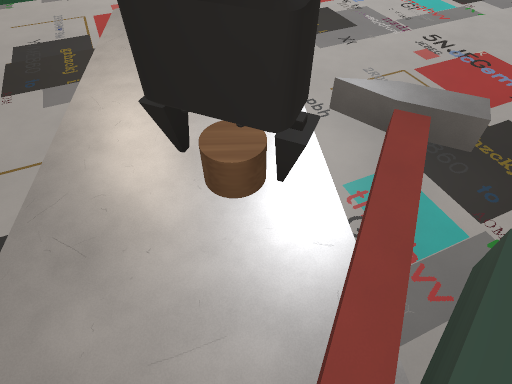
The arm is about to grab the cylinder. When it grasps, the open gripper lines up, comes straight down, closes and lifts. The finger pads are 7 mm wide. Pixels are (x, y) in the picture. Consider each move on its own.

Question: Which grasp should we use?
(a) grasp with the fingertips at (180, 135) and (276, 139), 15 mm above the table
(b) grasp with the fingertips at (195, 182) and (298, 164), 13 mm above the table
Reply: (b)

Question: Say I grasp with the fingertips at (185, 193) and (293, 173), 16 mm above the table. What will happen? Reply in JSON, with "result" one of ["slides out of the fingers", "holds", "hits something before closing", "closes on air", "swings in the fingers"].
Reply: {"result": "slides out of the fingers"}

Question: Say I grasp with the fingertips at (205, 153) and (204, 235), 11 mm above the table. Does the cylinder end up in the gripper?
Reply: No.

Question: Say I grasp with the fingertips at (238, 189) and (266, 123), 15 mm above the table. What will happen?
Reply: It's held firmly, and lifts cleanly.

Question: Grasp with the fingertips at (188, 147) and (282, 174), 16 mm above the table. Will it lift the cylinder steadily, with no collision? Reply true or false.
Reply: true

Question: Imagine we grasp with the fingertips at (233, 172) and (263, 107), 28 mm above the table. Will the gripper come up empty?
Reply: No.
